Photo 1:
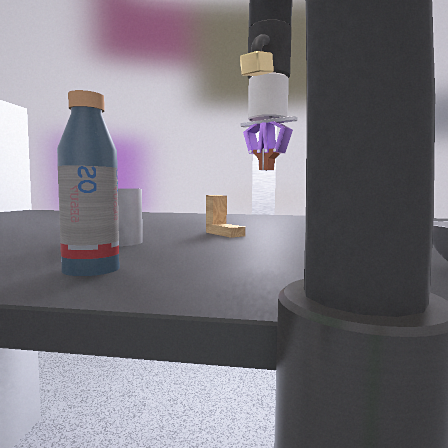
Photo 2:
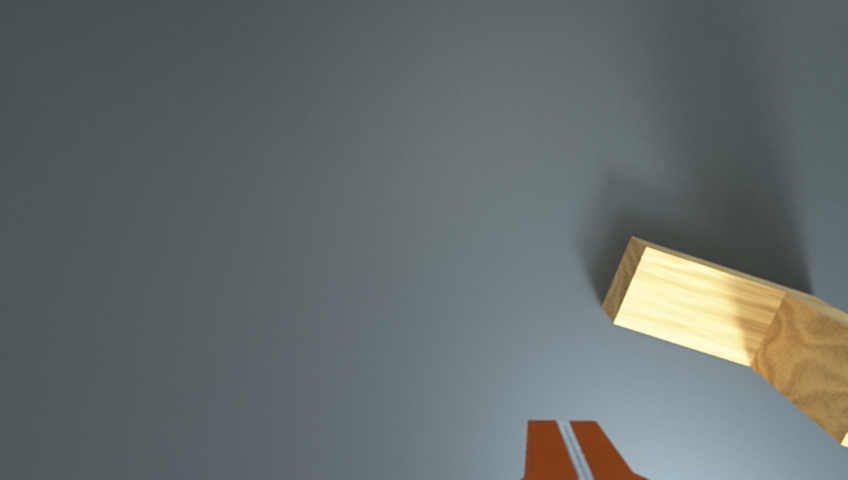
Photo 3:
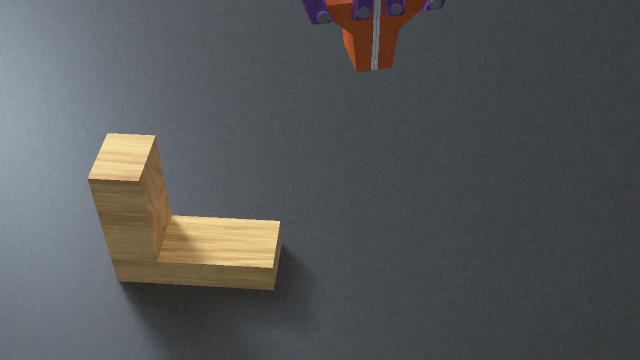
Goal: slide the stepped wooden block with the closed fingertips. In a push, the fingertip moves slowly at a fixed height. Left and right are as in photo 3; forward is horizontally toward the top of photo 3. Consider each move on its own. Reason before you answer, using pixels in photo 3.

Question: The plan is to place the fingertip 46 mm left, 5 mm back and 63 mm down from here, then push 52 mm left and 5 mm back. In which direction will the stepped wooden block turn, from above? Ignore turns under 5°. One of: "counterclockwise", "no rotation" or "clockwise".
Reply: Center of mass: (168, 226)
Path: (262, 178) to (146, 187)
Looking along the push, its line passes 7 mm right of the center of mass.
Pushing on the right turns it counterclockwise.
Answer: counterclockwise

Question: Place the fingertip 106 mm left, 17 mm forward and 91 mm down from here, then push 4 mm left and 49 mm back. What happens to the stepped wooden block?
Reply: Center of mass: (168, 226)
Path: (149, 190) to (123, 265)
Looking along the push, its line passes 18 mm right of the center of mass.
Pushing on the right turns it counterclockwise.
Answer: It slides, and turns counterclockwise by about 60° (seen from above).

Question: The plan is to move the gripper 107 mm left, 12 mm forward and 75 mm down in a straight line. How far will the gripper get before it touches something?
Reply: Path of the gripper's tip: (367, 55) to (138, 173)
Height above the table: 106 mm to 32 mm
After 96 mm, a finger hits the stepped wooden block at (154, 136).
Answer: About 96 mm

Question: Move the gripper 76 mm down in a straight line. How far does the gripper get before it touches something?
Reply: Path of the gripper's tip: (367, 55) to (361, 191)
Height above the table: 106 mm to 30 mm
Nothing is in the way.
Answer: All the way
